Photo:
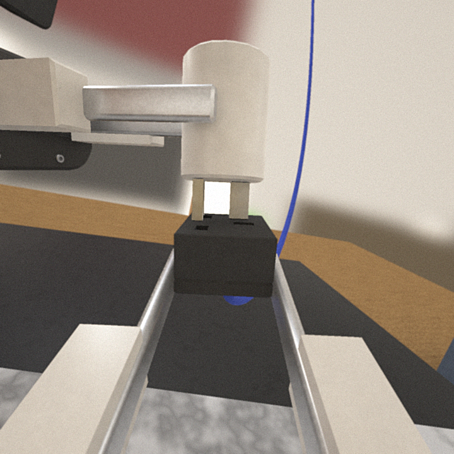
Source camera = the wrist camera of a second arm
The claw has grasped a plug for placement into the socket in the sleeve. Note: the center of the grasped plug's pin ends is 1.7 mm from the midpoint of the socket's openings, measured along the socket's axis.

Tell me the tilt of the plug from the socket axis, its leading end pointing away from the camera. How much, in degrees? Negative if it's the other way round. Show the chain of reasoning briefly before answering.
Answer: If it were straight, the plug would be seen about 78° from end-on
It's seen about 84° from end-on
Its back end leans 84 - 78 = 6° further from the camera, so its leading end points nearer to the camera
So: -6
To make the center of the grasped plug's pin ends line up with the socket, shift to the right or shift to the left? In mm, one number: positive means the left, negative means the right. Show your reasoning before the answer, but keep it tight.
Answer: Leading end at [220, 218], socket at [226, 222]
Gap along the axis ≈ 1.7 mm
Pushed straight in, it lands at [220, 222]
Its miss has a component of 5.6 px to the left
Scale that way ≈ 2.3 px/mm
Offset = 5.6 / 2.3 = 2.4 mm
So: -2.4
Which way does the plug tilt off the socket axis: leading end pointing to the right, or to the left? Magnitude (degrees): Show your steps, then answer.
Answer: Leading end at [220, 218]
50 mm back along its center line: [225, 96]
If it were straight, that would be at [226, 91]
The difference has a component of 1.0 px to the left
At about 2.53 px/mm, that's 1.0 / 2.53 = 0.4 mm
Its back end leans asin(0.4 / 50) = 0° that way
So: 0°
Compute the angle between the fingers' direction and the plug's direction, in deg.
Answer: 87°
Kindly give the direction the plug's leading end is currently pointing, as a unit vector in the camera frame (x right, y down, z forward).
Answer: [-0.04, 0.99, 0.13]
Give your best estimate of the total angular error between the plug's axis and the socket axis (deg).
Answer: 6°
